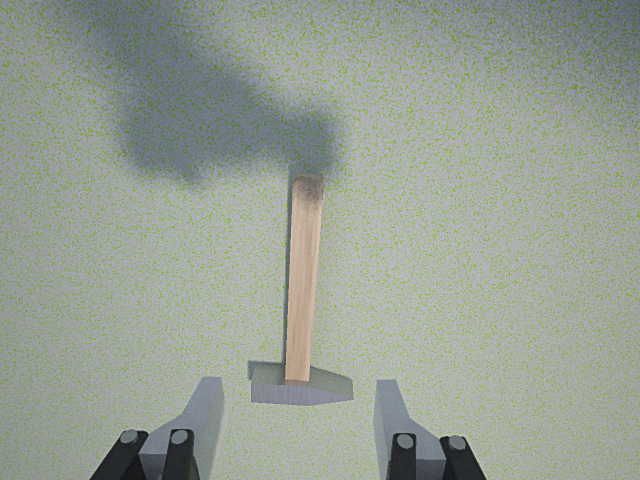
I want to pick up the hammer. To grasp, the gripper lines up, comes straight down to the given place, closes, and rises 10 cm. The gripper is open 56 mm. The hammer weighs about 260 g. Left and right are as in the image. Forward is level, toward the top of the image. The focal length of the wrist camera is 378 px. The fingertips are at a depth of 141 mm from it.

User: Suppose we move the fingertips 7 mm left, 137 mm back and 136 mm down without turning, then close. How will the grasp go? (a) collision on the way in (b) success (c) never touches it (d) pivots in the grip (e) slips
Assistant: a

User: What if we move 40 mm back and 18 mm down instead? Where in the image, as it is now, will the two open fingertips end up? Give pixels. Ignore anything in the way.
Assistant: (243, 431) and (365, 433)

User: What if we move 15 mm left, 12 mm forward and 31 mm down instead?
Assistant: (205, 322) and (334, 324)
